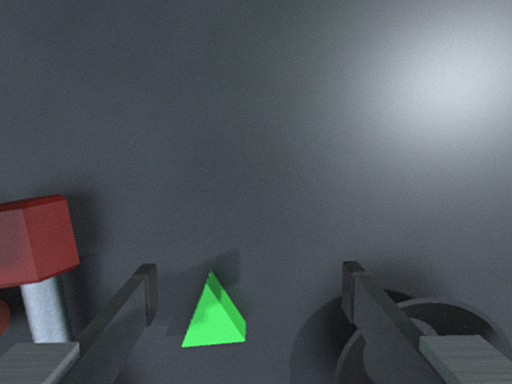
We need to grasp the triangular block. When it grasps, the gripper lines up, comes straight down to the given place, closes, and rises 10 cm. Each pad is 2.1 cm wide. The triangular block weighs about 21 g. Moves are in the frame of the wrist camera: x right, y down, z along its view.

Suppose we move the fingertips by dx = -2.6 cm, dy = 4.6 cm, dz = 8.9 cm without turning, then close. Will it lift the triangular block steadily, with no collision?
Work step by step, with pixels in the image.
Open fingertips: [156, 318] and [276, 316]
Their height above the table: 0.7 cm
Way in: clear.
The fingers overlap it by 1.8 cm from their tips.
Width at the pads: 4.1 cm
Once gripped, the pads press on it about 10° from head-on.
Weight: about 21 g
Center of mass: [213, 315], 0.7 cm horizontally from the middle of where it's gripped
The pads can hold that.
Answer: Yes
